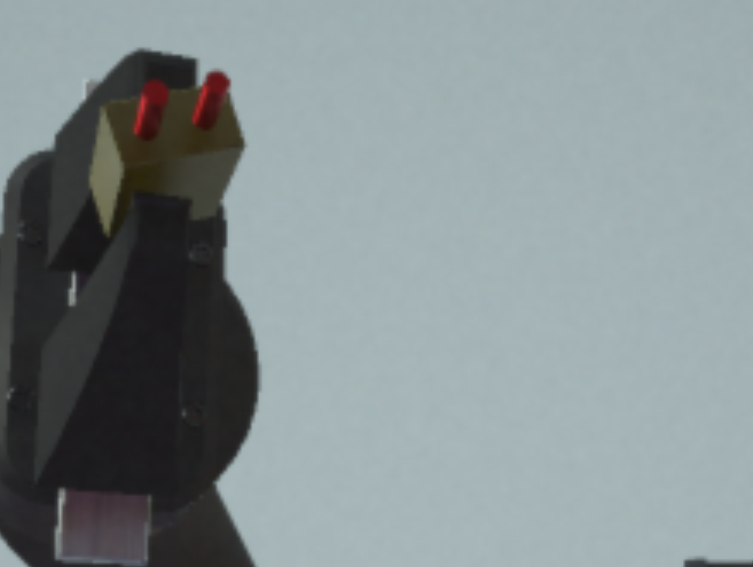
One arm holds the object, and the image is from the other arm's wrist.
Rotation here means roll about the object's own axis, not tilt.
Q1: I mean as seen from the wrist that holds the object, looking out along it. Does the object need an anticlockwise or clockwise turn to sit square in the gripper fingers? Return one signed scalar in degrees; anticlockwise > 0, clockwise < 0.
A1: 20
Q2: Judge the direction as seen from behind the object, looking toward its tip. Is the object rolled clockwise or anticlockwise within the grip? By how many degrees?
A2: Clockwise, 20°
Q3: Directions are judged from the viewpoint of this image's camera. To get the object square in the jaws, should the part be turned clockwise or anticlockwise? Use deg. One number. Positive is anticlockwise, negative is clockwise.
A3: -20
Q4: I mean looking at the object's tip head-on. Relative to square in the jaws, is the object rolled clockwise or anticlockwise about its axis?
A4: Anticlockwise
